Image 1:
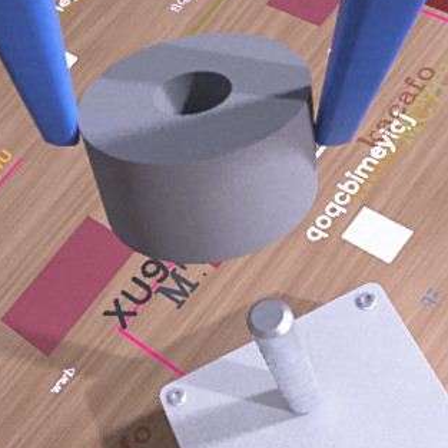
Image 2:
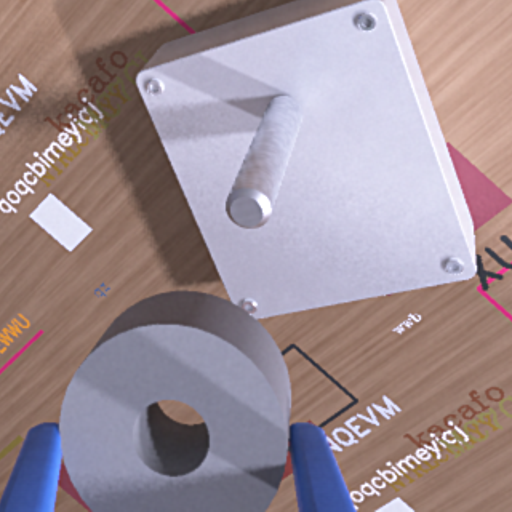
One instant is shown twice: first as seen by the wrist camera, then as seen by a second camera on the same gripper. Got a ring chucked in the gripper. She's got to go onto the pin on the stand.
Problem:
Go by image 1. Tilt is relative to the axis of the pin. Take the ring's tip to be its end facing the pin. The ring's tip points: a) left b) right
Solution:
a

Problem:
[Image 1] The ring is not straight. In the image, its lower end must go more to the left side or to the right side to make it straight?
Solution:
right

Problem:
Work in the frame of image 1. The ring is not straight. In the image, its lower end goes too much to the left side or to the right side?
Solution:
left

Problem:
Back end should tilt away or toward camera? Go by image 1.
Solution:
toward

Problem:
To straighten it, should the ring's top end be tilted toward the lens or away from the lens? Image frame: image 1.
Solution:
Toward the lens, 16 degrees.

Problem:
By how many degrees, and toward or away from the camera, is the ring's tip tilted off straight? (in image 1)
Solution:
16 degrees, toward the camera.

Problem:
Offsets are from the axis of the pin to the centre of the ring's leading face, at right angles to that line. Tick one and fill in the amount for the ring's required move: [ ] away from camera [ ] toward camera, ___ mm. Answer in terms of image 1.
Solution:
Away from camera, 3.2 mm

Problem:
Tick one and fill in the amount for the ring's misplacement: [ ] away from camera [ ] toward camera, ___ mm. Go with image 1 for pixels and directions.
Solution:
Toward camera, 3.2 mm

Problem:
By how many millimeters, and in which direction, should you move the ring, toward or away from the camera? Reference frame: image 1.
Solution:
3.2 mm away from the camera
